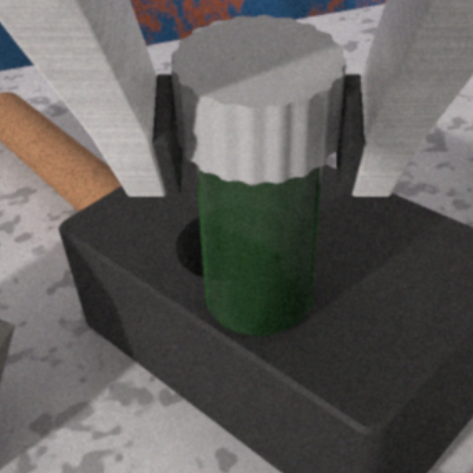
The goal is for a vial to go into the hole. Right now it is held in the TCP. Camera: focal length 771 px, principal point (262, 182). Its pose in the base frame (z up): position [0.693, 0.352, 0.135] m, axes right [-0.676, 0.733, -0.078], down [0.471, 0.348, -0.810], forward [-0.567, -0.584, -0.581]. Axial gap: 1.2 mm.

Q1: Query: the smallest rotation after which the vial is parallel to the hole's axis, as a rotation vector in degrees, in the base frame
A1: [6, 0, 0]
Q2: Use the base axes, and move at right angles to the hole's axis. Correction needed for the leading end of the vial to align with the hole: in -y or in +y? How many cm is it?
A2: -y, 1.68 cm
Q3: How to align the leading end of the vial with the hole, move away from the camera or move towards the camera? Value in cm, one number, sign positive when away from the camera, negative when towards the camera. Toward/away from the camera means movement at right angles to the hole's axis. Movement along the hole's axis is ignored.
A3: 1.88
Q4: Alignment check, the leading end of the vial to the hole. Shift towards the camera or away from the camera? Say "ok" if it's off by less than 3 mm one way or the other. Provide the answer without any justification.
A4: away
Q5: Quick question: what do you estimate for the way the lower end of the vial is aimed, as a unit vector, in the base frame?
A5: [-0.01, -0.11, -0.99]
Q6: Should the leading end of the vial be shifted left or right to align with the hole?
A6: left
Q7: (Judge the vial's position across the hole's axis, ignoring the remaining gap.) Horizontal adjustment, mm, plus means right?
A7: -4.1 mm
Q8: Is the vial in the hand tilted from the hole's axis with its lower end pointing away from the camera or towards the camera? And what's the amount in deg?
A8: away, 5°
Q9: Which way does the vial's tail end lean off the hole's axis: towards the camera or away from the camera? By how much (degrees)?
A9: towards, 5°
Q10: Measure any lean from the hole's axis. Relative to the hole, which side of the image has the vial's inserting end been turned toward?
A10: Left
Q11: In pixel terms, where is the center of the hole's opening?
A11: (232, 241)
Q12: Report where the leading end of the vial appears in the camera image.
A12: (259, 296)
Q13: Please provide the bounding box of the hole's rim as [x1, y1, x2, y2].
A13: [175, 206, 289, 280]
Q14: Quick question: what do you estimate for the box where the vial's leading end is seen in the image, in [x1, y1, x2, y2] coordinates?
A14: [211, 261, 308, 334]
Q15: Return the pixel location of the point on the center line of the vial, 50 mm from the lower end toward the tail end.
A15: (258, 73)
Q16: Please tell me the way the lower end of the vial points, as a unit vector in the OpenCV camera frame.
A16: [0.00, 0.76, 0.65]
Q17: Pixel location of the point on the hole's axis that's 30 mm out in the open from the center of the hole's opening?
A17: (216, 119)
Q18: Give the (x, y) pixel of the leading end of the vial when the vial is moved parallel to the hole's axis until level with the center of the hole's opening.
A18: (260, 300)
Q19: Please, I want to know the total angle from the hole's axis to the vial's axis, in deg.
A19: 6°
